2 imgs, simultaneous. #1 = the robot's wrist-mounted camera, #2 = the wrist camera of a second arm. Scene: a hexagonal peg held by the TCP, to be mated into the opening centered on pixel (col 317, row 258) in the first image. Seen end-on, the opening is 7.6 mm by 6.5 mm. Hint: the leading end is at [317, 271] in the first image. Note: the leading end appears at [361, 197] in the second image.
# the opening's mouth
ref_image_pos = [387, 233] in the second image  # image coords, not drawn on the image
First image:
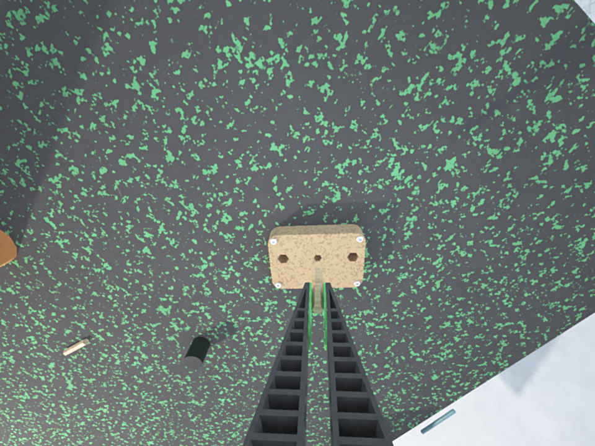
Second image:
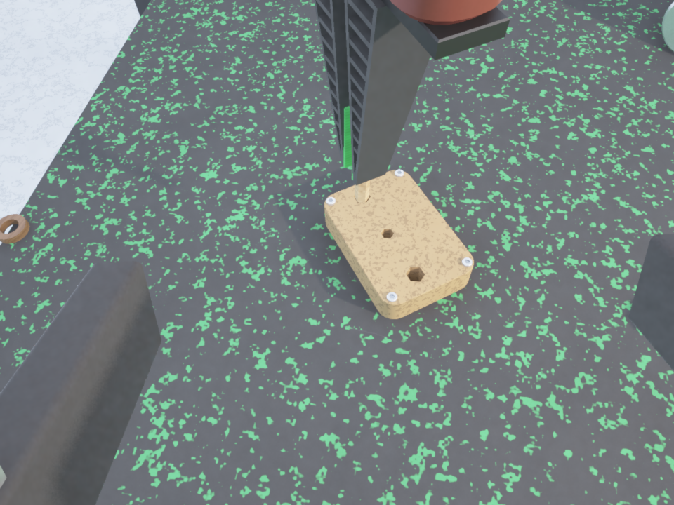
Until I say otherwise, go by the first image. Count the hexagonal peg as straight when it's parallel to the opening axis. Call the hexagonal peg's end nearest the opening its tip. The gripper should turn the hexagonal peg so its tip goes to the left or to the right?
So the tip goes to the left.

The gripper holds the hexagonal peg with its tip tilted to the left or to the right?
The tip is tilted to the right.

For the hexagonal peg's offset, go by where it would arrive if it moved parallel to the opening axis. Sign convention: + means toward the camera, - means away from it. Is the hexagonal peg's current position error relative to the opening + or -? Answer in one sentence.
The error is +.

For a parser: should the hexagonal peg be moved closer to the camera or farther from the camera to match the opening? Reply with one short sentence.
It should be moved farther from the camera.
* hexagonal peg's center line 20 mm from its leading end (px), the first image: [317, 289]
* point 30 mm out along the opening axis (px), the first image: [319, 278]
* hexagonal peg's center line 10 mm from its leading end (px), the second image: [362, 184]
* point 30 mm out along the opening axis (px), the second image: [389, 200]
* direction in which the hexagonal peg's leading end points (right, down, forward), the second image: [0.01, 0.54, 0.84]
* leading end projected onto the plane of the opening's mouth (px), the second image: [361, 247]
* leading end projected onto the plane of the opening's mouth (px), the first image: [315, 240]
